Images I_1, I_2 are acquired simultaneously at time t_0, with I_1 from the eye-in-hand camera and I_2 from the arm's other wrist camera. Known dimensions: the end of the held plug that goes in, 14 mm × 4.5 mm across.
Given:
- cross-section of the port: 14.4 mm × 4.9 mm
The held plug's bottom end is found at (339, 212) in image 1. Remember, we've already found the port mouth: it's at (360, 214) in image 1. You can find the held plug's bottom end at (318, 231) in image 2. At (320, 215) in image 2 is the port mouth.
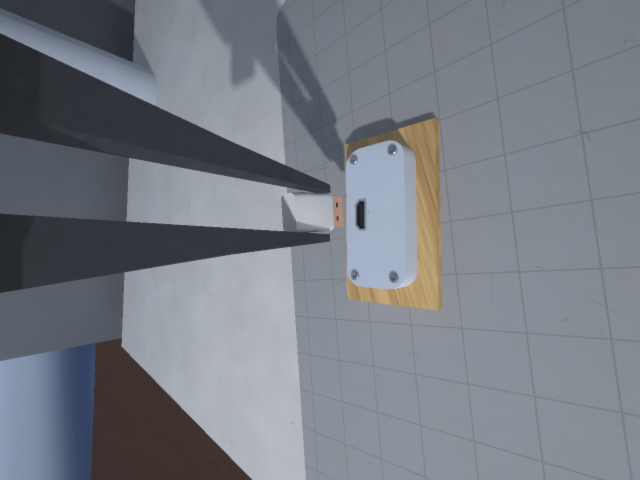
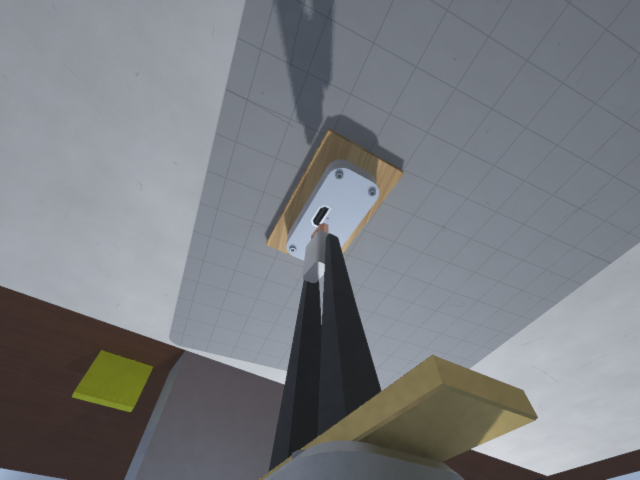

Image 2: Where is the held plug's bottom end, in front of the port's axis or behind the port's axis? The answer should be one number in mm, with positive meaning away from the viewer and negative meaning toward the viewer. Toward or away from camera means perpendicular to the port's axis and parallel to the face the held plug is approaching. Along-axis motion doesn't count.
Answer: -0.3
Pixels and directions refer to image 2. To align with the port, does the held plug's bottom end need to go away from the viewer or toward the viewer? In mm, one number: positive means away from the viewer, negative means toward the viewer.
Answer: 0.3
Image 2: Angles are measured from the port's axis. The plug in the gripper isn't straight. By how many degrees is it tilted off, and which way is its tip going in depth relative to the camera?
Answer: 5°, tip toward the camera
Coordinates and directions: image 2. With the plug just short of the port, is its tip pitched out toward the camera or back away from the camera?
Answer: Out toward the camera
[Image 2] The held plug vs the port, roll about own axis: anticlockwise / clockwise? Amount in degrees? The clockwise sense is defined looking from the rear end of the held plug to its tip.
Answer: Clockwise, 1 deg
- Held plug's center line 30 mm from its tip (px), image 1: (292, 213)
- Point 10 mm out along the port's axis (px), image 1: (348, 213)
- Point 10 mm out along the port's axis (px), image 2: (320, 224)
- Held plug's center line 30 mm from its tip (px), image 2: (315, 269)
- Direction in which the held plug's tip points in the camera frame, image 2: [0.05, -0.67, 0.74]
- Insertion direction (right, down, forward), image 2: [0.00, -0.60, 0.80]
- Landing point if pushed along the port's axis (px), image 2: (318, 215)
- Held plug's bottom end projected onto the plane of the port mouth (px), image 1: (359, 215)
